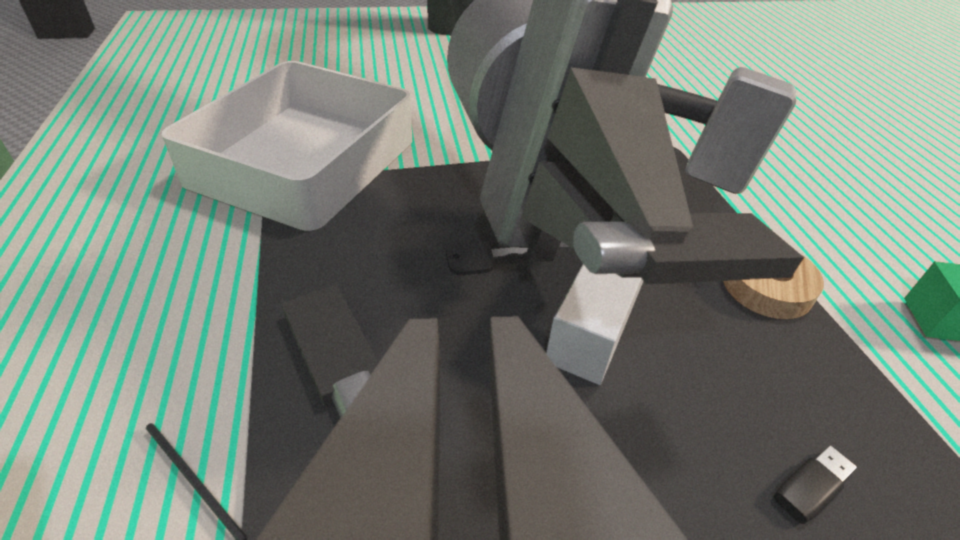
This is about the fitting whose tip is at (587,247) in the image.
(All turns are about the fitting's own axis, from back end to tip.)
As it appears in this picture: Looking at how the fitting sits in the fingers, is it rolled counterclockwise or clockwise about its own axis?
counterclockwise
